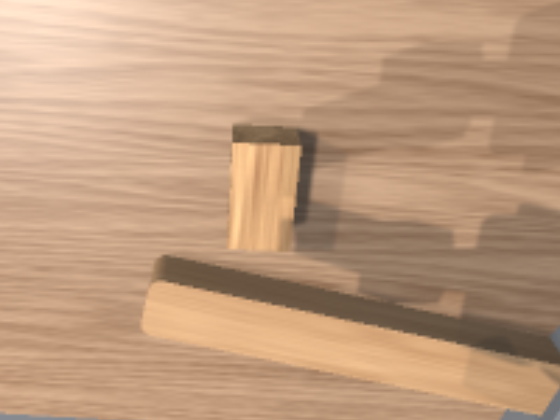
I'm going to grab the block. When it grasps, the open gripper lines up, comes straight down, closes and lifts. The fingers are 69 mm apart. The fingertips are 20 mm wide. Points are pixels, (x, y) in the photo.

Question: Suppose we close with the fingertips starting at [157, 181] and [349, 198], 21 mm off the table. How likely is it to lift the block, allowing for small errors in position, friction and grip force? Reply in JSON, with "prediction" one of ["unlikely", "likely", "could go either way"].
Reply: {"prediction": "could go either way"}
